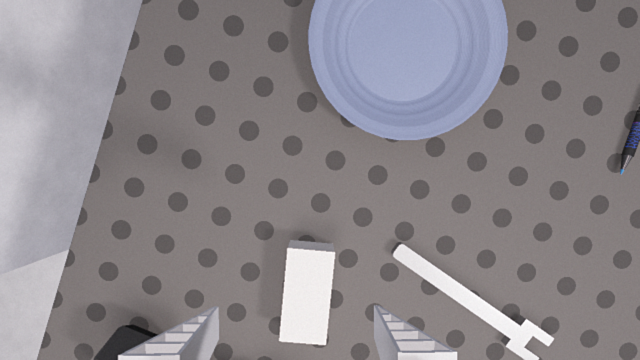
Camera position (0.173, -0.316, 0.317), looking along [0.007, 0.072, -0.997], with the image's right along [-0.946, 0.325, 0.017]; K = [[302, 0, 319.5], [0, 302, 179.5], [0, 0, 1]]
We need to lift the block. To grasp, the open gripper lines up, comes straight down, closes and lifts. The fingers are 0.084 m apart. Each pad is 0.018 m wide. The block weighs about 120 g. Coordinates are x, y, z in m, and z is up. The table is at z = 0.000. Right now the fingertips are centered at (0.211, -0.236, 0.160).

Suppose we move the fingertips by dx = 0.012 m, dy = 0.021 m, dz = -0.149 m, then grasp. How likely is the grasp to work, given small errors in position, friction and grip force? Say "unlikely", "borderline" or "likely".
likely

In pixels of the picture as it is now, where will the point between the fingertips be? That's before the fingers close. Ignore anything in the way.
(301, 266)
